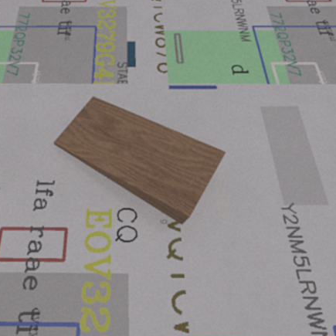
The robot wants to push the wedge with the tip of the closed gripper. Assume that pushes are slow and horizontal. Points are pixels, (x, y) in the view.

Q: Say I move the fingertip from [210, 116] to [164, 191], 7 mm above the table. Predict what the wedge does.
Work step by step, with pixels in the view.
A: In the view, it goes mostly down.
The center of mass is at [149, 159].
The push's line passes right of the center of mass.
Pushing down, right of the center of mass, turns it clockwise.
Answer: It slides, and turns clockwise by about 35° (seen from above).
